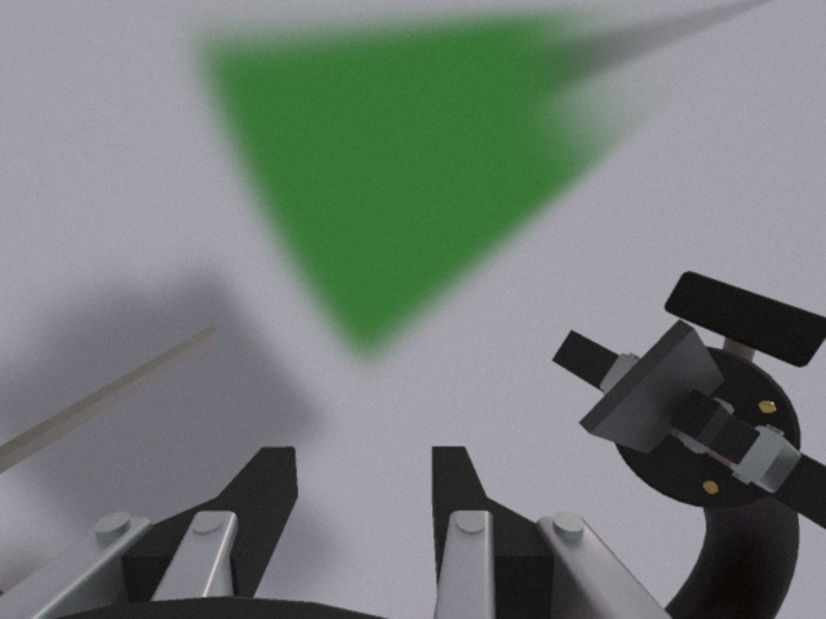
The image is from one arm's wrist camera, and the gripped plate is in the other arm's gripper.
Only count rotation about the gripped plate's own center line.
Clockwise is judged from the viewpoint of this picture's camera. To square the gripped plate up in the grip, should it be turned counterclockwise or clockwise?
Counterclockwise
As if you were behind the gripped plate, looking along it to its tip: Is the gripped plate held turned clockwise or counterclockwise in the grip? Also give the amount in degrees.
10° counterclockwise
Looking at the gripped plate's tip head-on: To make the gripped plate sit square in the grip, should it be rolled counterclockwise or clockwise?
Counterclockwise
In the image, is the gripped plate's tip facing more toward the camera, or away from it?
Toward
